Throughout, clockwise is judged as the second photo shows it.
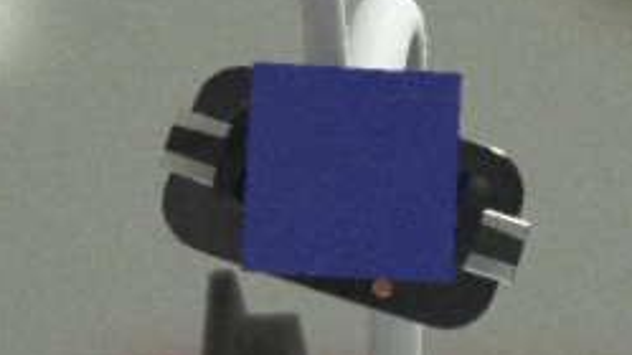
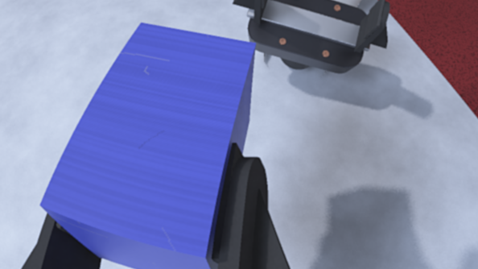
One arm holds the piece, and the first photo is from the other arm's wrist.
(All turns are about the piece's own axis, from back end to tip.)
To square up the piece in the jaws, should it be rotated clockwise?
no
